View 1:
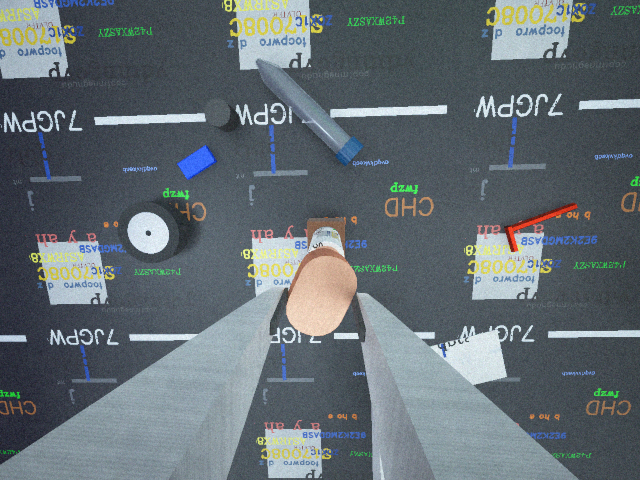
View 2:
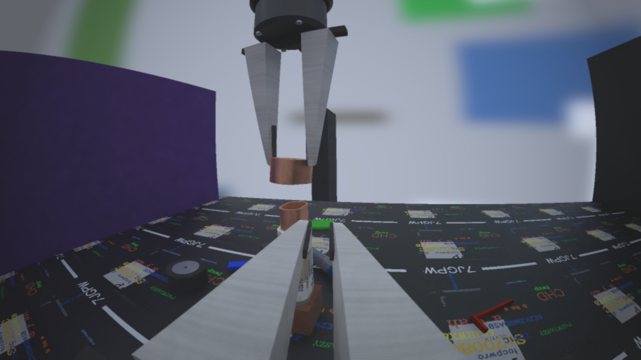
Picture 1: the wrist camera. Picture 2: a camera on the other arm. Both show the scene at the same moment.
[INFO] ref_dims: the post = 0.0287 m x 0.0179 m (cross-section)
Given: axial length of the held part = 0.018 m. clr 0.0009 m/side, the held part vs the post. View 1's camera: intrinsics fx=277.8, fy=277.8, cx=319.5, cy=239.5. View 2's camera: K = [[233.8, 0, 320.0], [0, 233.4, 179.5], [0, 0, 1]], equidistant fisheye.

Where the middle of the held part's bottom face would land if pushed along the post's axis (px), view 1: [320, 272]

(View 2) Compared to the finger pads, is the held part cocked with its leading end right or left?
Left
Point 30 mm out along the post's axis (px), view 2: [292, 167]
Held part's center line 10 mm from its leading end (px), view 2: [291, 169]
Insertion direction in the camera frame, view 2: [0.02, 0.99, 0.13]
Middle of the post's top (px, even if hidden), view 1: [325, 277]

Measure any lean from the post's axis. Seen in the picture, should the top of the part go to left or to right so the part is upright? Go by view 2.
left

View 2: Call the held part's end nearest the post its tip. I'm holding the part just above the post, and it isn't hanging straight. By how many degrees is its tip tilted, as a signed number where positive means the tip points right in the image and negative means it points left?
-5.6°
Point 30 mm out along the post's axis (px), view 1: [324, 299]
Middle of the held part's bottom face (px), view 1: [319, 283]

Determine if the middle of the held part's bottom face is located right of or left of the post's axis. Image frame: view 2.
Left

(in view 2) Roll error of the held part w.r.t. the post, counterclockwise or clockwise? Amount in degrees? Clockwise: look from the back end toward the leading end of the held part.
25.6° clockwise

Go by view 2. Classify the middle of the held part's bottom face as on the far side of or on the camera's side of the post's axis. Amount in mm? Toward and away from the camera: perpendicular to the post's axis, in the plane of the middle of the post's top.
4.0 mm to the far side
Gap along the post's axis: 18.0 mm
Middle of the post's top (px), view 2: [293, 205]
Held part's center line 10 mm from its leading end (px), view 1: [320, 290]
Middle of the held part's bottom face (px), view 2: [290, 181]
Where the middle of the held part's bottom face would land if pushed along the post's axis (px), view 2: [291, 204]

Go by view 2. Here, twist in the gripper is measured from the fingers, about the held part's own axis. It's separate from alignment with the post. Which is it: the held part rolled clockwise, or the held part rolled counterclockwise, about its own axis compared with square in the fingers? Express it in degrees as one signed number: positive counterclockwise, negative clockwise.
-20.9

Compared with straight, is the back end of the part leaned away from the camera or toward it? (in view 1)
Toward the camera

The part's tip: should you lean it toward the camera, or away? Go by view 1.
toward

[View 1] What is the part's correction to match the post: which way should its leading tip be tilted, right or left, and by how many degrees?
Right, 5.2 degrees

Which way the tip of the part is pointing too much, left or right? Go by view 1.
It points too much to the left.
